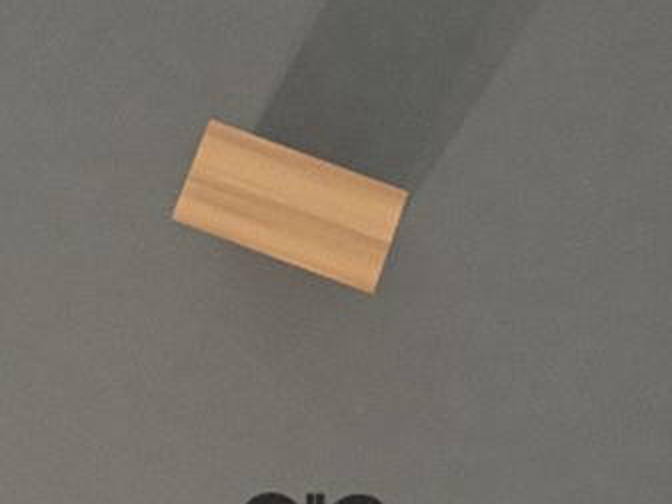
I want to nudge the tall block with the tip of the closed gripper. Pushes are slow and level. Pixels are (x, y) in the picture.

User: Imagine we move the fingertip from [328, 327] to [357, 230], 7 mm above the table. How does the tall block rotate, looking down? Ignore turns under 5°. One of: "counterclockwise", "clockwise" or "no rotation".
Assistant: counterclockwise

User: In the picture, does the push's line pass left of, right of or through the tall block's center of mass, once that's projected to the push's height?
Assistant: Right of it

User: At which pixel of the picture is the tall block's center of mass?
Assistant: [293, 214]
